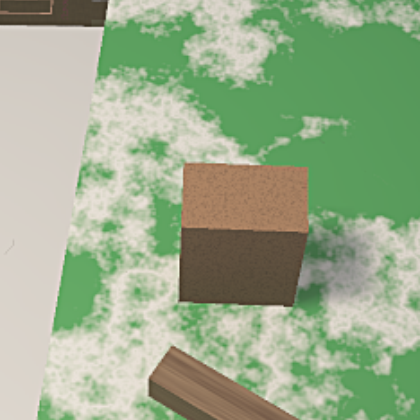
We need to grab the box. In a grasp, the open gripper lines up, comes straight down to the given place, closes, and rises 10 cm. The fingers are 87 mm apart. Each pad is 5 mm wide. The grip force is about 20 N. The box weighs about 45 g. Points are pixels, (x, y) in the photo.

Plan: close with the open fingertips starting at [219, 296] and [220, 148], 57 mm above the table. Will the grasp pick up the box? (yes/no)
yes
